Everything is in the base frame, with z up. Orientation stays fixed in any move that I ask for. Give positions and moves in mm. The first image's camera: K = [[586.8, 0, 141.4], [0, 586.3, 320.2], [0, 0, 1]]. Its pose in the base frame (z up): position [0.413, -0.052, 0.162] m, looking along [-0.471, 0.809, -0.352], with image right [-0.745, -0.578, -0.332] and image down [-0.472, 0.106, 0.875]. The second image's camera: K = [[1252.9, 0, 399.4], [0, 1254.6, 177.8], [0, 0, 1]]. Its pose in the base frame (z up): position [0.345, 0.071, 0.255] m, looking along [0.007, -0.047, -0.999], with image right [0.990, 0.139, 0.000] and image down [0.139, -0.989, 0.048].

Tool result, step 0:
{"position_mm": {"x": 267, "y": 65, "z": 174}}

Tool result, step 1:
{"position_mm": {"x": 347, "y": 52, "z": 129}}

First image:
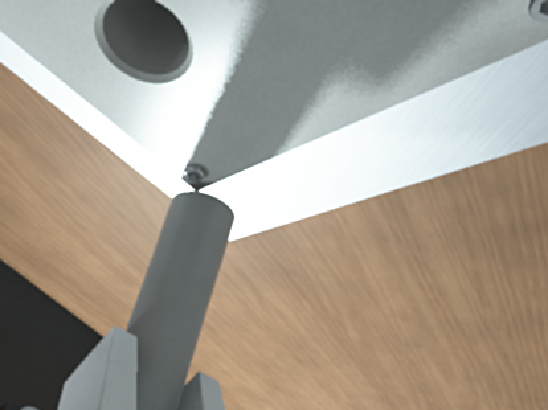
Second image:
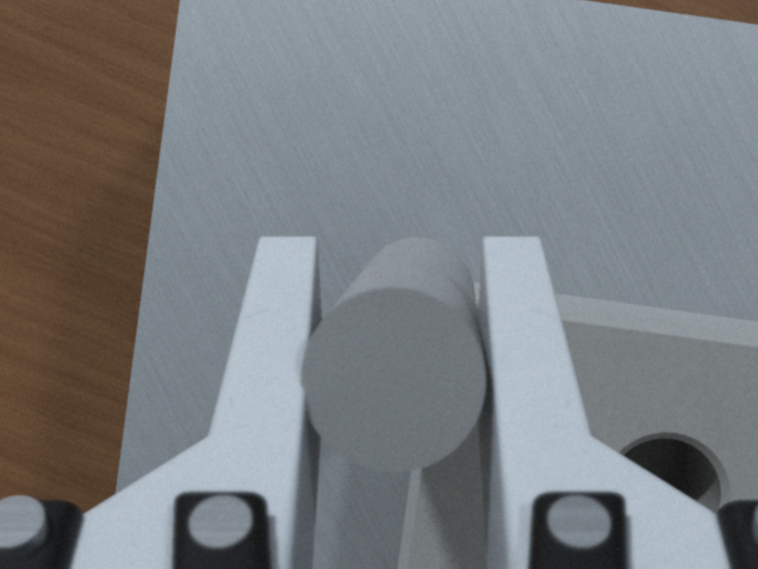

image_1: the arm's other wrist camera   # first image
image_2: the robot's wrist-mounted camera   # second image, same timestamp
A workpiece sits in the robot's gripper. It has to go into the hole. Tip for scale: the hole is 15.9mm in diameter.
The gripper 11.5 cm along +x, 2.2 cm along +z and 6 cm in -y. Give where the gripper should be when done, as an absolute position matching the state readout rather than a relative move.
{"x": 462, "y": -8, "z": 151}

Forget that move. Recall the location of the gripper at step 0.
{"x": 267, "y": 65, "z": 174}

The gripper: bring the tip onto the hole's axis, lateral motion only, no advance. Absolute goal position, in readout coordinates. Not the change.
{"x": 385, "y": 29, "z": 129}
